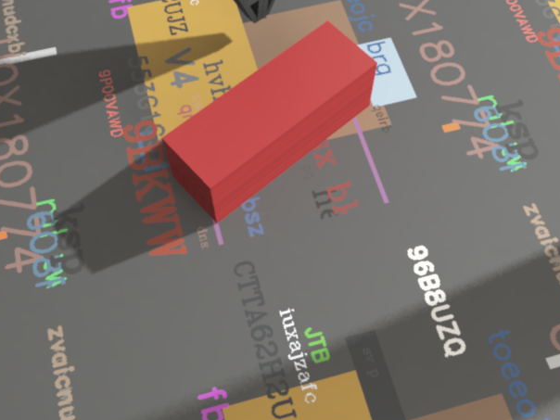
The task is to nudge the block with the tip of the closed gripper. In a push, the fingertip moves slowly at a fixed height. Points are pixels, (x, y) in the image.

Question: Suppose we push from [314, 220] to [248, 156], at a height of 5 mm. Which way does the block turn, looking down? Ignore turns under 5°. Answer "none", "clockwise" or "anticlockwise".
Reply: clockwise
